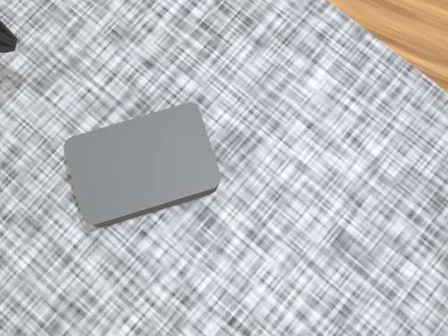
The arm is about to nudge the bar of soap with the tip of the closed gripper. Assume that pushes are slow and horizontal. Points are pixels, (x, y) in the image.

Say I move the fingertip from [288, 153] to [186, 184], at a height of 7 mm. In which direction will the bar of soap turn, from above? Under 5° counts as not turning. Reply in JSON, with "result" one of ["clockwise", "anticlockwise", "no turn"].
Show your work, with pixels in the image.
In the image, it goes mostly left.
The center of mass is at [143, 166].
The push's line passes below the center of mass.
Pushing left, below the center of mass, turns it clockwise.
Answer: {"result": "clockwise"}
